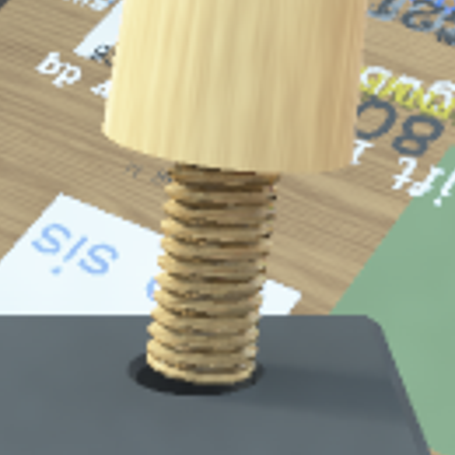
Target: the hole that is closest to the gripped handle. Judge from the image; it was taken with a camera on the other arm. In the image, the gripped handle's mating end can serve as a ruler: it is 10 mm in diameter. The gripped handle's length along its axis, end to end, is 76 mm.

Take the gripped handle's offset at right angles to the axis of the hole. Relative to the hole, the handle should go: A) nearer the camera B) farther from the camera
B

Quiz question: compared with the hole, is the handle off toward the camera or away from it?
Toward it

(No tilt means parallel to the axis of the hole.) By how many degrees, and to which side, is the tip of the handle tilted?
6° to the left

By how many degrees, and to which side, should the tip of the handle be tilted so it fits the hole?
6° to the right
